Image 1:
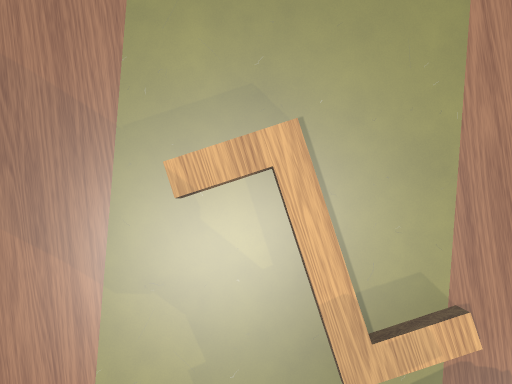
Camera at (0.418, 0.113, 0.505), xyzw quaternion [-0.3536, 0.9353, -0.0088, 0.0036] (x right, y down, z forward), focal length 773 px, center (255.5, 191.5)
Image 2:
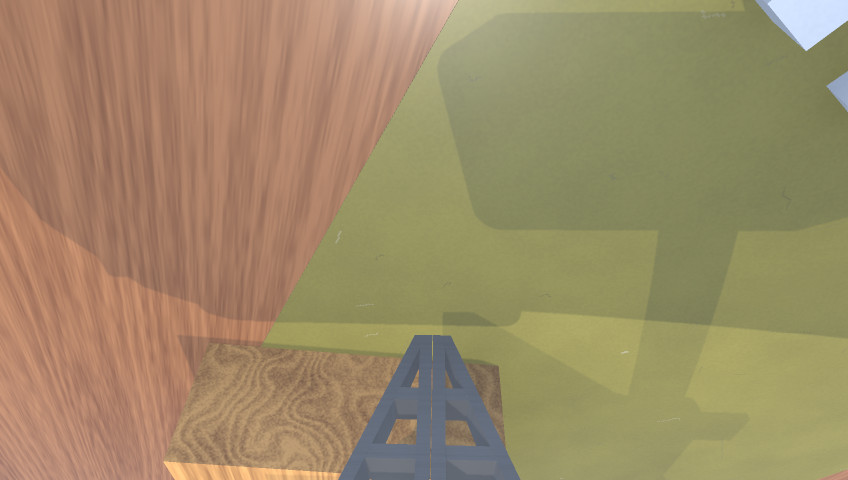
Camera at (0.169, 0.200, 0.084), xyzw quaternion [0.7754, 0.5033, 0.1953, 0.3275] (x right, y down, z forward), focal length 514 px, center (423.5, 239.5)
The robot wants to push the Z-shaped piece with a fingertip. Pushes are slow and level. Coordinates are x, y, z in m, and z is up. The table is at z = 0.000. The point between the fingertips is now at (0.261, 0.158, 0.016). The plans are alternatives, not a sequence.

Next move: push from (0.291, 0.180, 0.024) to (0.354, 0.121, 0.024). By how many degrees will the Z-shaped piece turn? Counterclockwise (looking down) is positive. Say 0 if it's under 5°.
10

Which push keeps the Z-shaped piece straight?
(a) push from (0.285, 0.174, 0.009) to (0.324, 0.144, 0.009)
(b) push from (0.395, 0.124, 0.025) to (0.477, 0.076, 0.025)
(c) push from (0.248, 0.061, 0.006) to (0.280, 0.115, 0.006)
(a)

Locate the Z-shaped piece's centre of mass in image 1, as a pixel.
(320, 253)

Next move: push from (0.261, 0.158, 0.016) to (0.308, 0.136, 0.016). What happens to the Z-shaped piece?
It slides along with almost no turn.

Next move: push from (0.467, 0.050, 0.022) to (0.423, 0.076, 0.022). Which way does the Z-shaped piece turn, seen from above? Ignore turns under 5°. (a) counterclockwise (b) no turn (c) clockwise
b

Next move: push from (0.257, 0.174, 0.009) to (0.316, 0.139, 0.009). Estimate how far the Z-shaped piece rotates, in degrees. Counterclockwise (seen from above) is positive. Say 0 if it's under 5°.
0

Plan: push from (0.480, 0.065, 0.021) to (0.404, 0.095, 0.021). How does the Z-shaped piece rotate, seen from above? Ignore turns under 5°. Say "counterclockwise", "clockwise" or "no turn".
no turn
